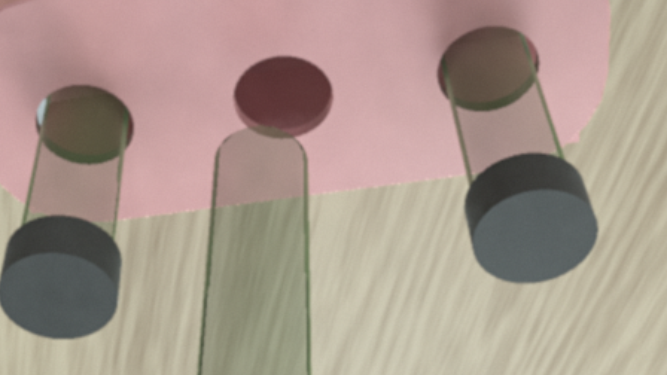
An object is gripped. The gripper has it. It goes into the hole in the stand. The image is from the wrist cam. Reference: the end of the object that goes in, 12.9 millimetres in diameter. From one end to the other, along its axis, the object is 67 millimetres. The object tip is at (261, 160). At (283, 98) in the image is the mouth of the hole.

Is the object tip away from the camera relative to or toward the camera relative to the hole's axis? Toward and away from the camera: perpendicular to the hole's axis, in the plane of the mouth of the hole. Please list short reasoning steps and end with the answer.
Tip at (261, 160), hole at (283, 98)
Gap along the axis ≈ 18.2 mm
Pushed straight in, it lands at (259, 85)
Its miss has a component of 13.4 px toward the camera
Scale that way ≈ 5.6 px/mm
Offset = 13.4 / 5.6 = 2.4 mm
Answer: Toward
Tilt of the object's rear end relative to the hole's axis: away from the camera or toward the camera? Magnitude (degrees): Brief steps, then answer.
Tip at (261, 160)
30 mm back along its center line: (256, 313)
If it were straight, that would be at (265, 314)
The difference has a component of 2.0 px toward the camera
At about 6.0 px/mm, that's 2.0 / 6.0 = 0.3 mm
Its rear end leans asin(0.3 / 30) = 1° that way, so its tip points away from the camera
Answer: Toward, 1°
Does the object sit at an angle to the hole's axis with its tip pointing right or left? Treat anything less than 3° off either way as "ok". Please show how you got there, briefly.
Tip at (261, 160)
30 mm back along its center line: (256, 313)
If it were straight, that would be at (265, 314)
The difference has a component of 8.8 px left
At about 8.44 px/mm, that's 8.8 / 8.44 = 1.0 mm
Its rear end leans asin(1.0 / 30) = 2° that way, so its tip points right
Answer: ok
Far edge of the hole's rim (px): (284, 138)
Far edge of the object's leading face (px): (262, 193)
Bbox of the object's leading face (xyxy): [219, 125, 303, 193]
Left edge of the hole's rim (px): (233, 100)
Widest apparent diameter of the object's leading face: 84 px
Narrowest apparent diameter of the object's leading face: 67 px
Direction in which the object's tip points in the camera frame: [0.03, -0.66, 0.75]
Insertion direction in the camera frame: [-0.01, -0.67, 0.75]
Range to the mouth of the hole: 18.3 cm
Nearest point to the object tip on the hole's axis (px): (286, 173)
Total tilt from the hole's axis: 2°
